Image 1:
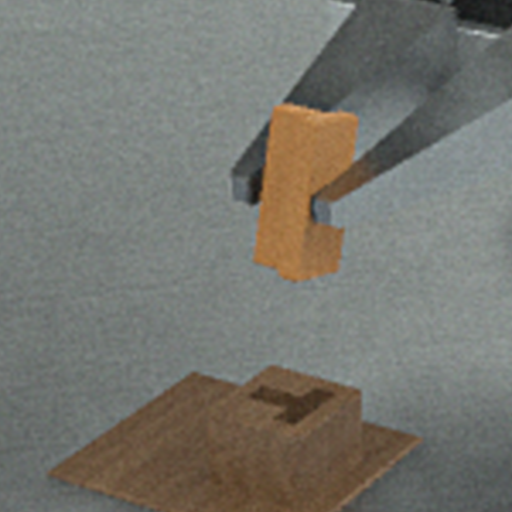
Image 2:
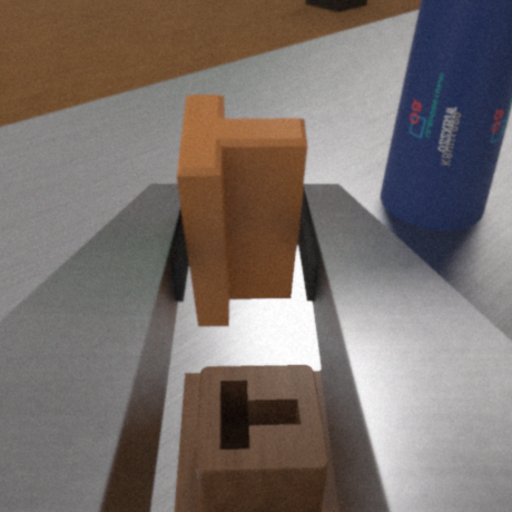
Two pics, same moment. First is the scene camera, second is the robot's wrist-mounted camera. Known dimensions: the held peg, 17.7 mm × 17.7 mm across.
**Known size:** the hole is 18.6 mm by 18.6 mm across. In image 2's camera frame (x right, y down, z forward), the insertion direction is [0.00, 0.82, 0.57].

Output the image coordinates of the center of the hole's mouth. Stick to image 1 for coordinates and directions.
[285, 400]

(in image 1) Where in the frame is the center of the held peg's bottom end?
[288, 270]

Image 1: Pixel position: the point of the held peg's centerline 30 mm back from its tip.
[304, 150]

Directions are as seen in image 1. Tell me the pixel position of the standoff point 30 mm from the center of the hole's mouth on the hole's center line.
[282, 291]

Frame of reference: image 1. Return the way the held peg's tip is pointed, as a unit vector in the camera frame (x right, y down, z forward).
[-0.13, 0.99, 0.06]

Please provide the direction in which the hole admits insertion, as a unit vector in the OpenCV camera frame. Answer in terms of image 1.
[-0.01, 0.97, 0.26]

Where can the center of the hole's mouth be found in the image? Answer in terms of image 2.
[259, 412]

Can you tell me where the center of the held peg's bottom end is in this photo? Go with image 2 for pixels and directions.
[245, 288]

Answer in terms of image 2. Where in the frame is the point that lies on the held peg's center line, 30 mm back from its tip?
[244, 178]

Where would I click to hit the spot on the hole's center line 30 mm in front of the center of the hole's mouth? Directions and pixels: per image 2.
[261, 320]

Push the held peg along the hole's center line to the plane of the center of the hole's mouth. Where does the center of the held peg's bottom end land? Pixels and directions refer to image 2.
[245, 406]

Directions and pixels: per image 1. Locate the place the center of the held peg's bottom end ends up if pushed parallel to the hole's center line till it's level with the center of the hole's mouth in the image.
[292, 406]

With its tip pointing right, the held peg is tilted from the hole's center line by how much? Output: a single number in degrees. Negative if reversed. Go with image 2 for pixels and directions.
0

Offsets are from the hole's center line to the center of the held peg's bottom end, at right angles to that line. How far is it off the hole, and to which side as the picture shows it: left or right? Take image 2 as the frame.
3.3 mm to the left

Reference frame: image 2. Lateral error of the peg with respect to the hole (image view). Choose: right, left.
Left

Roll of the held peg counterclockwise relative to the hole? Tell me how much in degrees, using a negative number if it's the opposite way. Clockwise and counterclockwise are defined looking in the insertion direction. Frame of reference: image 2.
-2

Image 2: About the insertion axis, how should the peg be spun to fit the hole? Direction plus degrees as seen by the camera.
CCW 2°

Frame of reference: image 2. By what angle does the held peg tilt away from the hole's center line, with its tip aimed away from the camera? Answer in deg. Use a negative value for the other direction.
14

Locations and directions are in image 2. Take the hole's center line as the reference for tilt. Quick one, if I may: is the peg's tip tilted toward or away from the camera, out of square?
Away

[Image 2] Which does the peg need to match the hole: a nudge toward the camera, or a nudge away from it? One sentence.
It needs a nudge toward the camera.

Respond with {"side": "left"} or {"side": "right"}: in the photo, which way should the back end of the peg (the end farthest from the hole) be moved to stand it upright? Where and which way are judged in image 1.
{"side": "left"}

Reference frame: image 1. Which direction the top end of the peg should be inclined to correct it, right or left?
It should be inclined to the left.
